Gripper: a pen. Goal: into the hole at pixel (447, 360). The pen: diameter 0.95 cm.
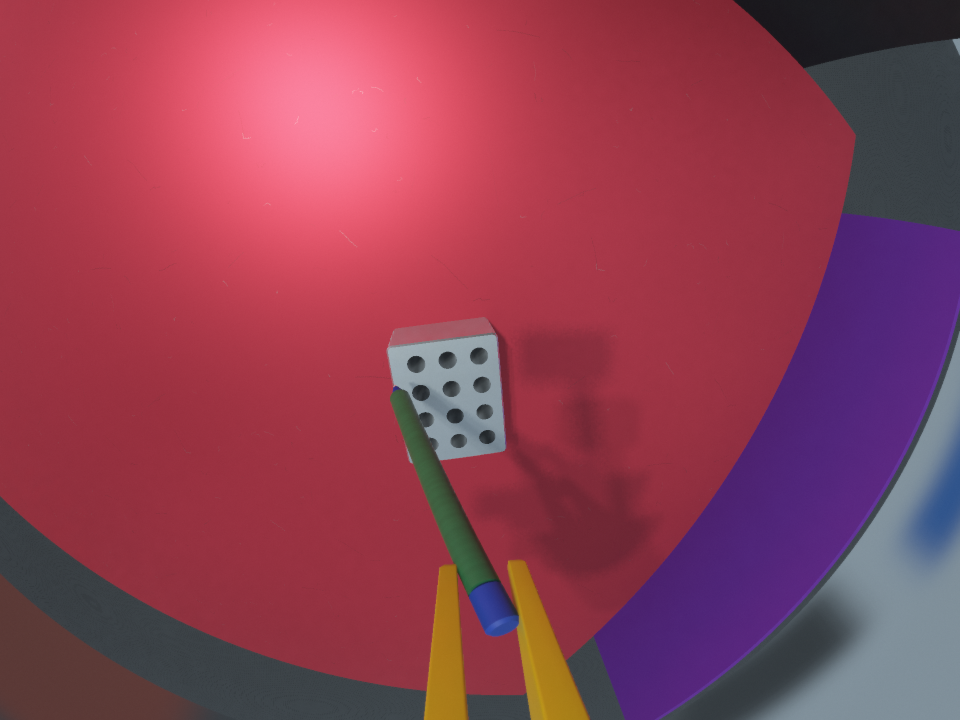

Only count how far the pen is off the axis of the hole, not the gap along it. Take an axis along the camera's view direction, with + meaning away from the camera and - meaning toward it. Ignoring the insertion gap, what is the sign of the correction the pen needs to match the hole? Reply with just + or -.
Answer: -
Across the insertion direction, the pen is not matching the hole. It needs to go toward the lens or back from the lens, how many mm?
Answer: Toward the lens, 8 mm.
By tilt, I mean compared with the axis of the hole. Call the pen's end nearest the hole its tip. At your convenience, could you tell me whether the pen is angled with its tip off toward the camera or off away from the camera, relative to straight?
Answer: Toward
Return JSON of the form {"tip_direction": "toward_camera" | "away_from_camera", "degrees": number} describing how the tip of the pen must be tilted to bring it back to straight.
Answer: {"tip_direction": "away_from_camera", "degrees": 4}
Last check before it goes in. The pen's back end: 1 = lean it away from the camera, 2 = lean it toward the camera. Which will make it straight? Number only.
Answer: 2
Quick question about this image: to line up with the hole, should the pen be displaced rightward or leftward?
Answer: It should be displaced rightward.
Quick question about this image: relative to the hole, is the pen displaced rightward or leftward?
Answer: It's displaced leftward.
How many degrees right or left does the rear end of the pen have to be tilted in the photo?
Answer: 15° left.
